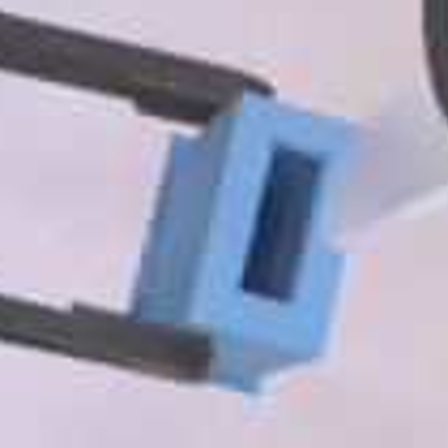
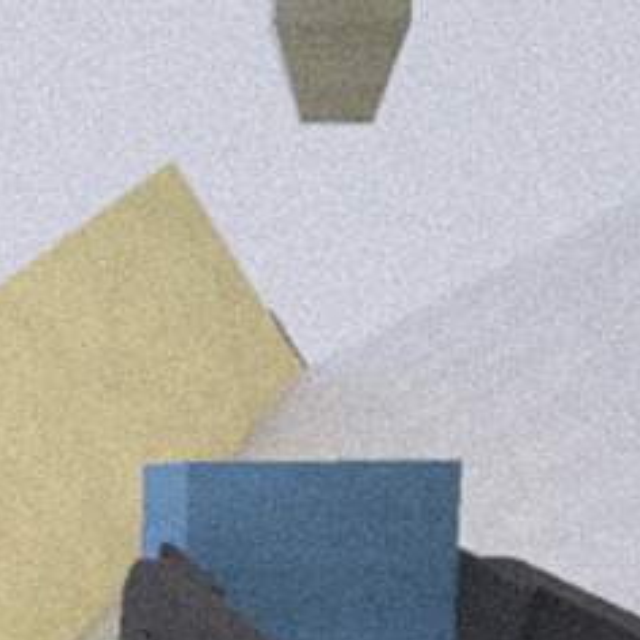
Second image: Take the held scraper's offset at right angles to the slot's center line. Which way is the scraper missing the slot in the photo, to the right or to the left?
It's missing it to the right.
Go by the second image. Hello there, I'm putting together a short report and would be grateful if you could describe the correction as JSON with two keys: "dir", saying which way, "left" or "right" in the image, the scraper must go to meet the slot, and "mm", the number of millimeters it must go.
{"dir": "left", "mm": 2.4}
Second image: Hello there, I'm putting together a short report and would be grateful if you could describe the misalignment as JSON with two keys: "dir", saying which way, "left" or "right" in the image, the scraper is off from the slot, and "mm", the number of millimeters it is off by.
{"dir": "right", "mm": 2.4}
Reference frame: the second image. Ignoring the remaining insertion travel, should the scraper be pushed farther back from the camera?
Yes.
